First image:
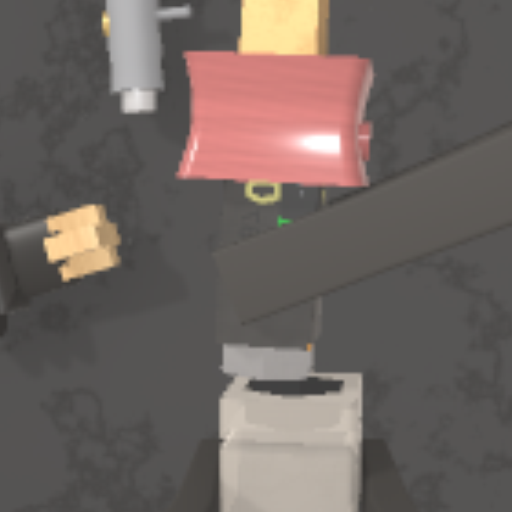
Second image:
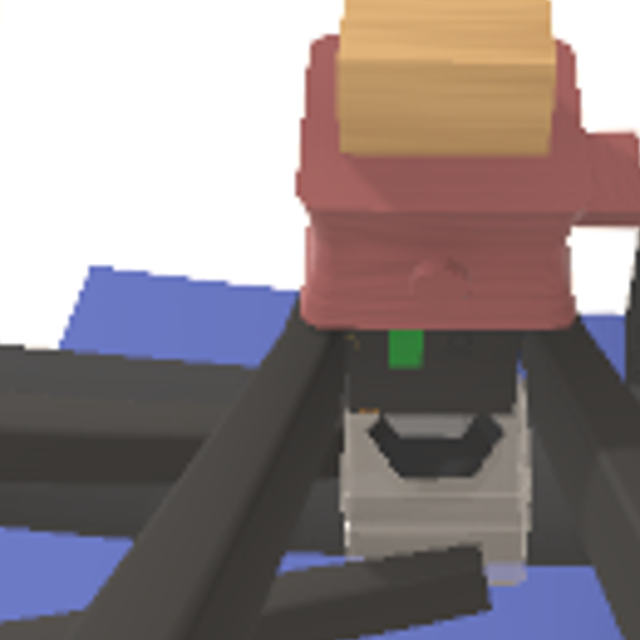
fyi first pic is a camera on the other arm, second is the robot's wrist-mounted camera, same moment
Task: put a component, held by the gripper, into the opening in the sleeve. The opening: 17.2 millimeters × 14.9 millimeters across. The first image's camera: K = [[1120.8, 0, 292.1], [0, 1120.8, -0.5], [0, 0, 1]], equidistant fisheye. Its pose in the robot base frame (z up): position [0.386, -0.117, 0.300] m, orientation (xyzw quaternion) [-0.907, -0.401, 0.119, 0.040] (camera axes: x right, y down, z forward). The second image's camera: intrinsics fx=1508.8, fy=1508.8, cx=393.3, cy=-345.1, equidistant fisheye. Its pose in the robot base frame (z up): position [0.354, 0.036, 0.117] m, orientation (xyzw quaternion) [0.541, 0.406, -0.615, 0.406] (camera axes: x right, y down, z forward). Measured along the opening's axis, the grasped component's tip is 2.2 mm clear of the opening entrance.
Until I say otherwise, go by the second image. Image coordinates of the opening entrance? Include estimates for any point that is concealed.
(436, 431)
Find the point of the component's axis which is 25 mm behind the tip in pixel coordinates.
(435, 272)
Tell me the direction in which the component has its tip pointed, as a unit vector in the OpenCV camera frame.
[-0.01, 0.91, 0.42]
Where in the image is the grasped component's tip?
(429, 396)
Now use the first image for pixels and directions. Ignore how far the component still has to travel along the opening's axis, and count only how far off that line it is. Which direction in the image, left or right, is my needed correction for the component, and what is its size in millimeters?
Right, 4 mm
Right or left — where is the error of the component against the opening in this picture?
Left
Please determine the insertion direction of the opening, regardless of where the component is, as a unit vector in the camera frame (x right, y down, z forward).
[-0.01, 0.99, -0.13]
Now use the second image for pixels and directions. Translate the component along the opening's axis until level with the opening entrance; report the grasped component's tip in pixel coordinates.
(429, 406)
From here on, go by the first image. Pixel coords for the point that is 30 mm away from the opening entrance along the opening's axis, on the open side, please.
(297, 202)
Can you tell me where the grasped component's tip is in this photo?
(268, 372)
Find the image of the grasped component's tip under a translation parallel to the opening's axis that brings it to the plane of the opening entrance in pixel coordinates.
(268, 385)
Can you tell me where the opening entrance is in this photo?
(294, 385)
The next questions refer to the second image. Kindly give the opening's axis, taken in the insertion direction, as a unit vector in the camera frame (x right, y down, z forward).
[0.01, 0.92, 0.38]
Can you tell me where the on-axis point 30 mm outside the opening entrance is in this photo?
(437, 276)
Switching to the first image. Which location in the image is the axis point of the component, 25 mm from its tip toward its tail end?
(276, 219)
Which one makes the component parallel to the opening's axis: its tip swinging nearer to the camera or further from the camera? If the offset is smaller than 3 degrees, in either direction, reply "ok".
ok
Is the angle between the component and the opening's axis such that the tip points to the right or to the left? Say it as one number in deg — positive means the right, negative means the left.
-2
